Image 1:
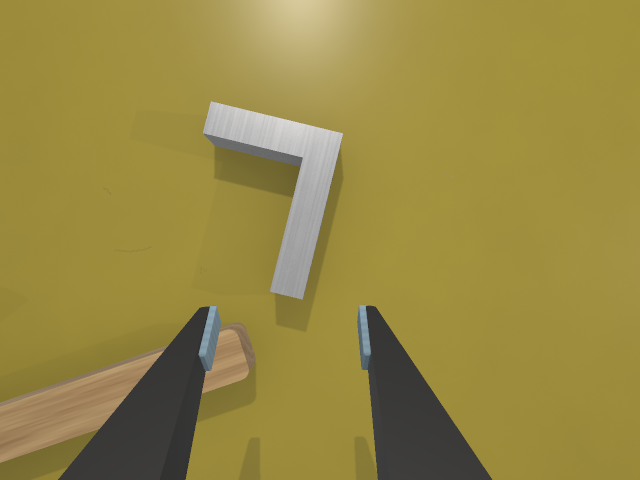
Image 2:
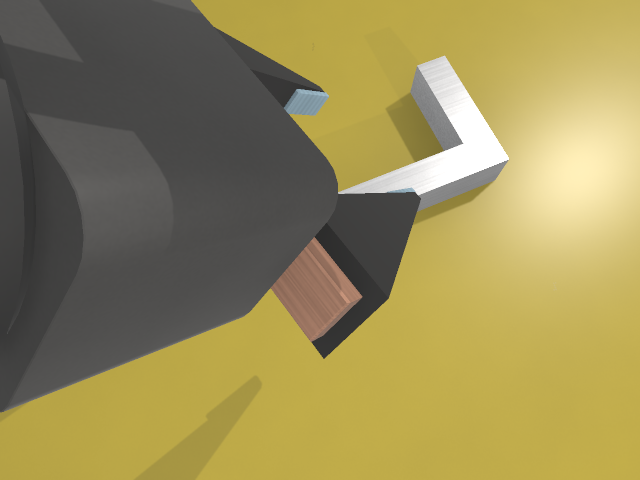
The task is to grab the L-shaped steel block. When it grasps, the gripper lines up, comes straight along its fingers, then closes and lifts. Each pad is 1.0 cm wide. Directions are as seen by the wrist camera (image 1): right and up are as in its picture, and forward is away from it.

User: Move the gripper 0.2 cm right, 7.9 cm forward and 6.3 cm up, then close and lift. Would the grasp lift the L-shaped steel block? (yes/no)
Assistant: yes
